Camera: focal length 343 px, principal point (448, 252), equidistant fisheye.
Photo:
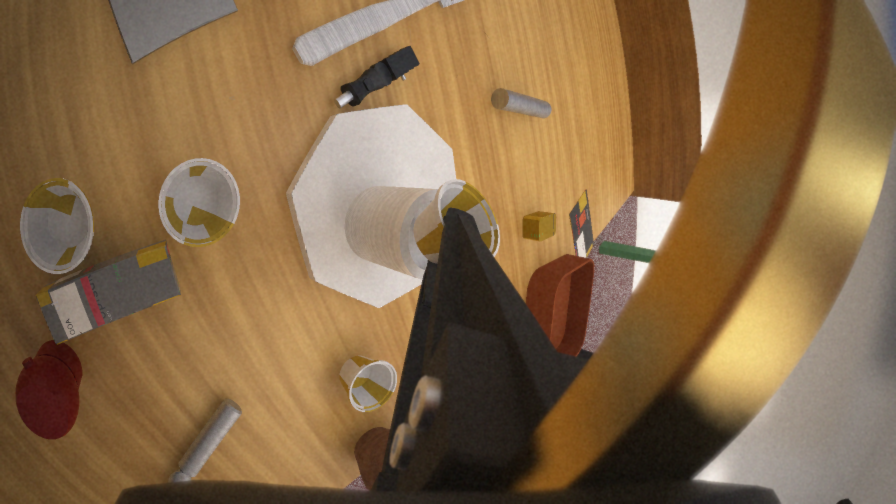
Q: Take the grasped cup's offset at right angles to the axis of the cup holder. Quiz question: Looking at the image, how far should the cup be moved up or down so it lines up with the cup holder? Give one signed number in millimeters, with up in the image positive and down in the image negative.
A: +1 mm
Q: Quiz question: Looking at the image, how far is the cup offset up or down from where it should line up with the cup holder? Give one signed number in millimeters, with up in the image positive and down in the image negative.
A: -1 mm
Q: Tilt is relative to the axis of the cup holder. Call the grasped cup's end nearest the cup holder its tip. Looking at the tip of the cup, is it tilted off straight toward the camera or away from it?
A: Away
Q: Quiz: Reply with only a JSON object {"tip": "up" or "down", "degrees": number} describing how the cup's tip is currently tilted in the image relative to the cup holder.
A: {"tip": "down", "degrees": 29}
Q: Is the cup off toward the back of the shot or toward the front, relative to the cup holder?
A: Toward the front
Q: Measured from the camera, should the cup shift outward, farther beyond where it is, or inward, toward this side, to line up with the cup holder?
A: Outward
